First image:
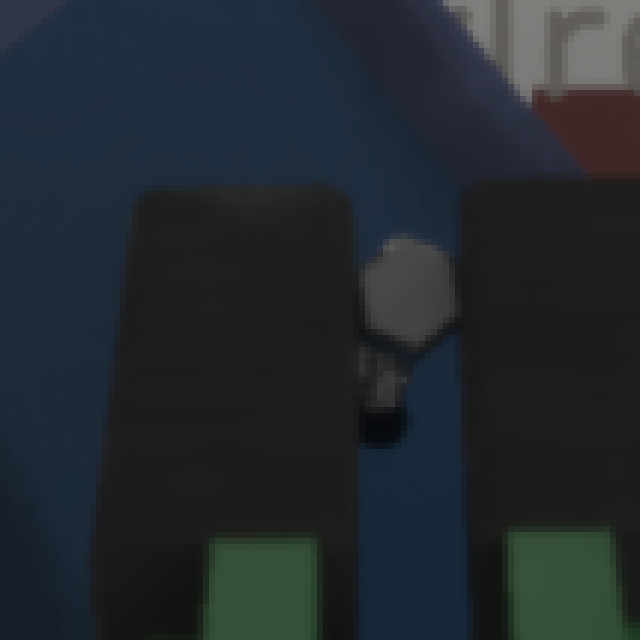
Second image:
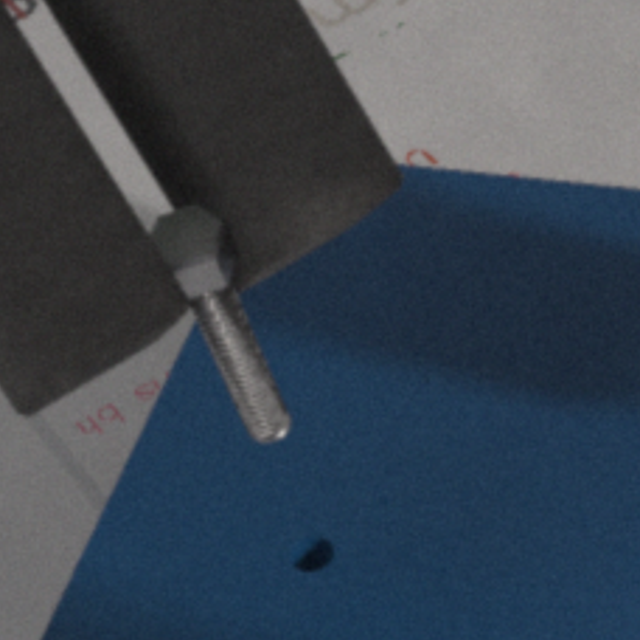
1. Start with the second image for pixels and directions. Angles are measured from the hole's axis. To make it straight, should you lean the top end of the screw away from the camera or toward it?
away
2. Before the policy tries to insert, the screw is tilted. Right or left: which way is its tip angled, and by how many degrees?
Right, 3.7 degrees
